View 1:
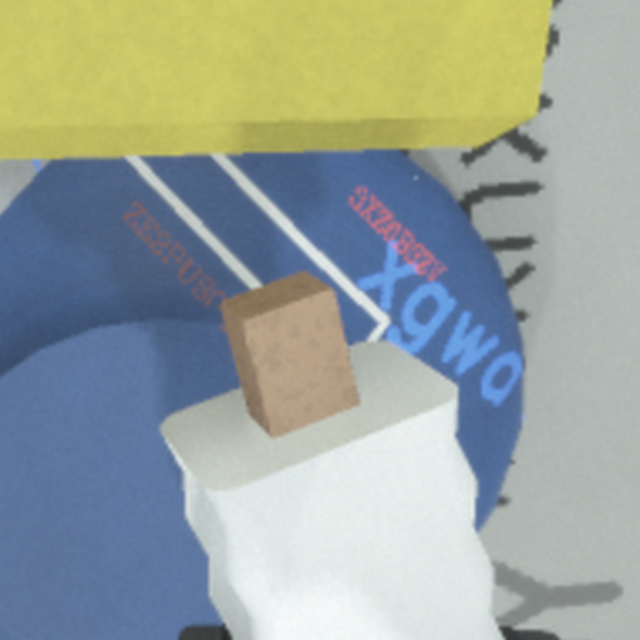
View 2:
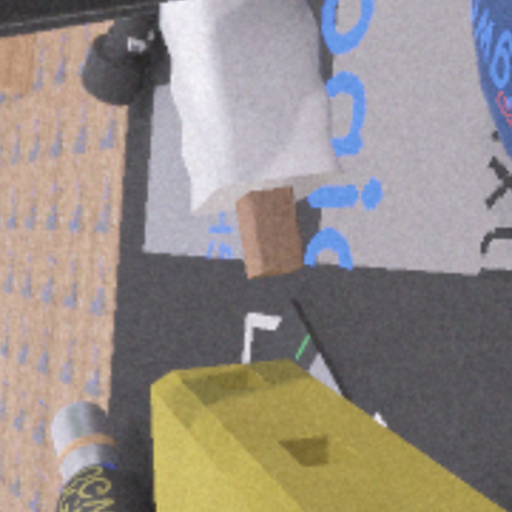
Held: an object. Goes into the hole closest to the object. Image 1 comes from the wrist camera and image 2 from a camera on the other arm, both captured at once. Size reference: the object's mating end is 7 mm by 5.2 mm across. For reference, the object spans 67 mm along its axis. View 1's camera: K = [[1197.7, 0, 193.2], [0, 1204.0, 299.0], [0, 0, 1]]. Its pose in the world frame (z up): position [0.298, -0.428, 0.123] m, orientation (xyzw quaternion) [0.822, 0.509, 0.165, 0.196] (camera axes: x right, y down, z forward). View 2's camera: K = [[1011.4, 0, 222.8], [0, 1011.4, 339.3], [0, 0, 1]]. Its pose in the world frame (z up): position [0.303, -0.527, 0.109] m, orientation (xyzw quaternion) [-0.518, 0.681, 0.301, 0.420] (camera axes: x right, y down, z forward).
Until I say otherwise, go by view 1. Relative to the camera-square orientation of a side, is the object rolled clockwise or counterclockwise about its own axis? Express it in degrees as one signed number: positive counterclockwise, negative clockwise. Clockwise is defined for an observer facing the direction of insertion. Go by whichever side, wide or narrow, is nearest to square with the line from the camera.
-16.7
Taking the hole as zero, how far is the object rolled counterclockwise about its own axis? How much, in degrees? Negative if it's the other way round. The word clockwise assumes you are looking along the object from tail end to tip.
-3.0
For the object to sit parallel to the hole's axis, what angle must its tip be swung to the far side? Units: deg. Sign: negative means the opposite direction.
2.5
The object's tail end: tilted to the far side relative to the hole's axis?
yes
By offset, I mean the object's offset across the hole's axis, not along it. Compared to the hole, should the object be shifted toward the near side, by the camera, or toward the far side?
Toward the near side, 3.2 mm.
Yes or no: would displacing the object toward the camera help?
Yes
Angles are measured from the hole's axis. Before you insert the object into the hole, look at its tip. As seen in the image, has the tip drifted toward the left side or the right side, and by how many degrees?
The left side, 16.3 degrees
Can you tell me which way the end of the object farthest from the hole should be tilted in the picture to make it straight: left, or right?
Left
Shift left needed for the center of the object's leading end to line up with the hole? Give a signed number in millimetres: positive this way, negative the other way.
-3.3
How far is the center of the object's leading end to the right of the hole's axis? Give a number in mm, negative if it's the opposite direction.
-3.3
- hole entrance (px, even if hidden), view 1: (337, 126)
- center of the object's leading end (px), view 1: (275, 294)
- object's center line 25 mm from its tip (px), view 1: (349, 592)
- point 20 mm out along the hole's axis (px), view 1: (315, 415)
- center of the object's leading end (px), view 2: (275, 272)
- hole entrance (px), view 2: (238, 379)
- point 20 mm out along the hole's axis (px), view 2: (234, 207)
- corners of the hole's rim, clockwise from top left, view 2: (206, 373), (251, 369), (271, 385), (224, 390)
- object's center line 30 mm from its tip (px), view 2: (232, 11)
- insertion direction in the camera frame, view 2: [0.03, 0.97, 0.24]
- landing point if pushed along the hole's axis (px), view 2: (277, 380)
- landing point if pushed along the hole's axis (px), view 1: (286, 113)
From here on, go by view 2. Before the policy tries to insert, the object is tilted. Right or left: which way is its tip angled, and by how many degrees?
Right, 8.3 degrees
